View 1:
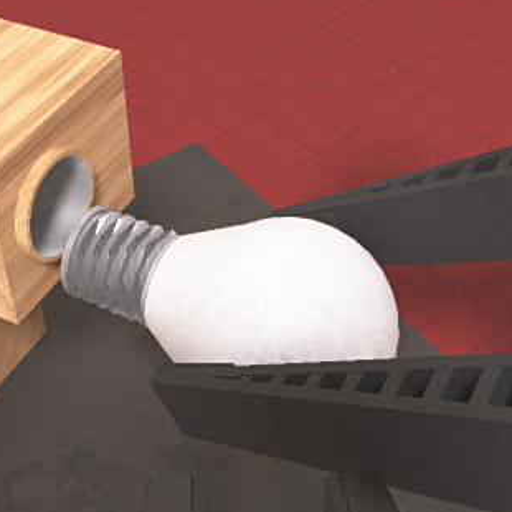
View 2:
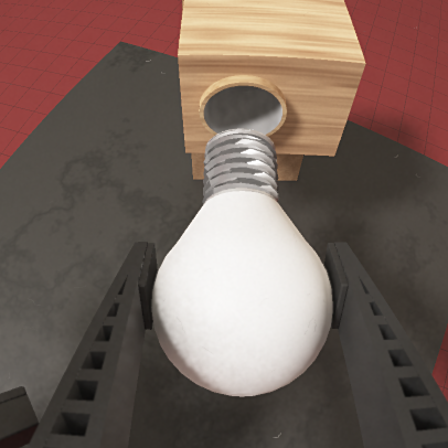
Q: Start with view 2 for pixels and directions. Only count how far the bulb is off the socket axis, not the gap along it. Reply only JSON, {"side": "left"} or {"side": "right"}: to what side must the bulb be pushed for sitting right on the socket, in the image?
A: {"side": "right"}

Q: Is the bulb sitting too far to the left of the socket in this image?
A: Yes

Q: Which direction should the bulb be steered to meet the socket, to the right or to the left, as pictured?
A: It should be steered to the right.

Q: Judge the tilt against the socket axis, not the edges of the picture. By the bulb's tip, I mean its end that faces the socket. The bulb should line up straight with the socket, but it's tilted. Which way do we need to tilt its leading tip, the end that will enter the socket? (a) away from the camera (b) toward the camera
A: a

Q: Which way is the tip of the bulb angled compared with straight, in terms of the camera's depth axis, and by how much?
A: Toward the camera, 2°

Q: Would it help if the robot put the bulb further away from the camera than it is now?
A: No
